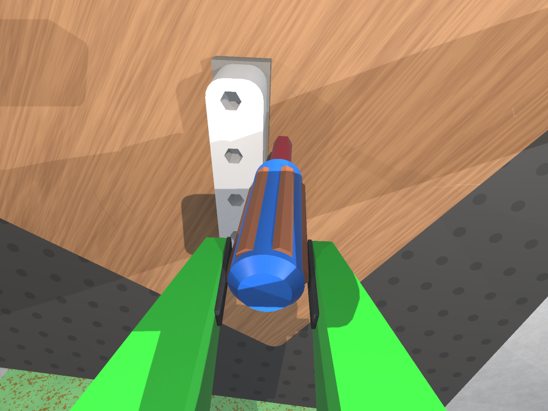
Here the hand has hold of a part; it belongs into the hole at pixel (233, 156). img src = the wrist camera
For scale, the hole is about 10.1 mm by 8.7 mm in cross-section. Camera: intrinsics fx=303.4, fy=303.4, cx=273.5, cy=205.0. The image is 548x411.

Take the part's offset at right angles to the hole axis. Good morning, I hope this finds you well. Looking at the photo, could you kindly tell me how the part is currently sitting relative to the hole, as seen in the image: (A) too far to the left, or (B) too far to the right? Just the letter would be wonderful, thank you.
B

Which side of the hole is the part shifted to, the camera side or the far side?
The camera side, 12.8 mm.

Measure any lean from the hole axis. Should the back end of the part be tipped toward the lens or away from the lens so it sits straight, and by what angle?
Away from the lens, 5.0°

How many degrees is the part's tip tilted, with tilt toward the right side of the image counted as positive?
2.7°
